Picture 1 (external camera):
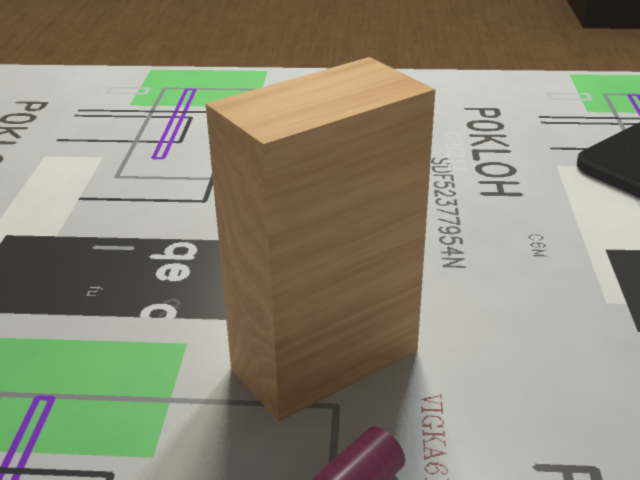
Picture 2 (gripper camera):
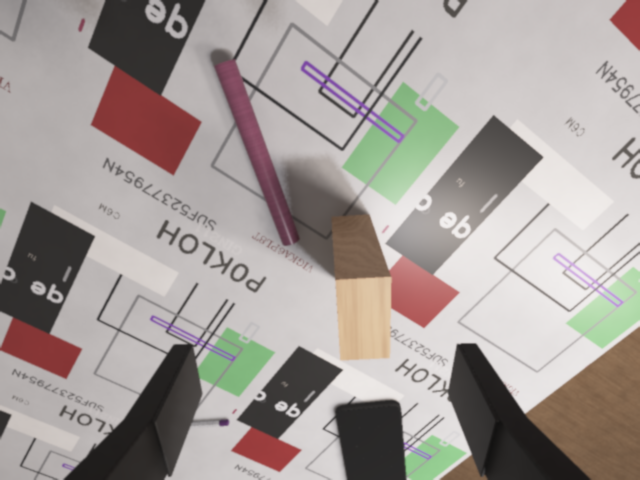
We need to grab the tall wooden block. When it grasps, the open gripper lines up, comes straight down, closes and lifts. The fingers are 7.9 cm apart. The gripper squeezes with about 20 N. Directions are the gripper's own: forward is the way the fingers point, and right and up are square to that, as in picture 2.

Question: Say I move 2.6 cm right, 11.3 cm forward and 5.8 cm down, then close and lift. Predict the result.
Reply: It's held firmly, and lifts cleanly.
